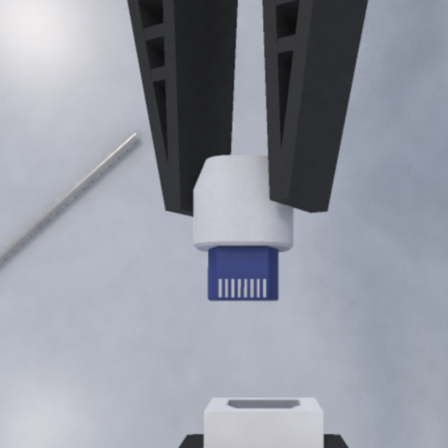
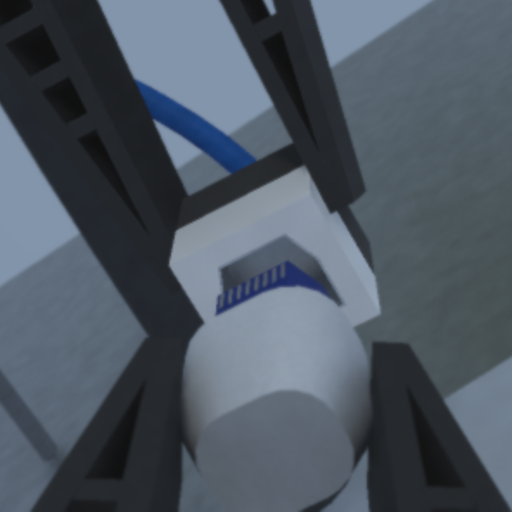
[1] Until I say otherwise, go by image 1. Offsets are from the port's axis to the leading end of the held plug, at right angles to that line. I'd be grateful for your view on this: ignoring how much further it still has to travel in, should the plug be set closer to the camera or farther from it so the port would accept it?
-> farther
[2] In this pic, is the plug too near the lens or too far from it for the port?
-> Too near
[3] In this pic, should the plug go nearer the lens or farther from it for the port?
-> Farther
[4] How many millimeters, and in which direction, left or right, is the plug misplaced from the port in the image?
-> 4.2 mm, left
